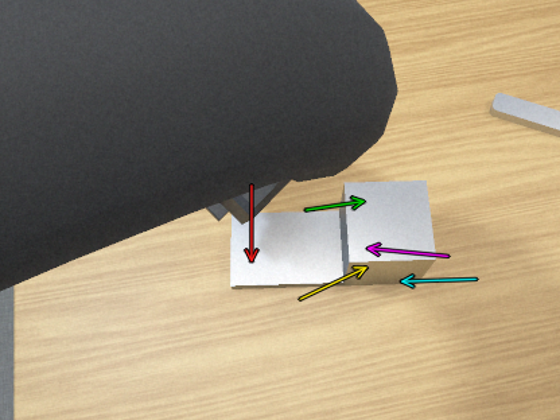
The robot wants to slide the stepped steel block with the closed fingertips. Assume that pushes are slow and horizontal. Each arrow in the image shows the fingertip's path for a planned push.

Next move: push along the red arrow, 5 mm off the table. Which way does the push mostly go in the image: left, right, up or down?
down

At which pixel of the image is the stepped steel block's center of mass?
[362, 238]

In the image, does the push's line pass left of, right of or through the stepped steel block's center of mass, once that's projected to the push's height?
Left of it

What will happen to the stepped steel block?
It slides, and turns counterclockwise by about 25° (seen from above).
